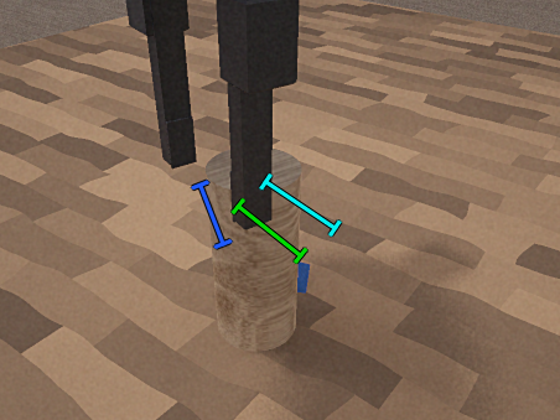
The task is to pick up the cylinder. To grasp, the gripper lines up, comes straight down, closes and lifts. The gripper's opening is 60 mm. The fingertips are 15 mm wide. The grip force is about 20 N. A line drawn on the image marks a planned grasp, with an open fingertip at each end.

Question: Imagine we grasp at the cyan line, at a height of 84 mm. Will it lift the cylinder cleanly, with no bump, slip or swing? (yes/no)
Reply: no
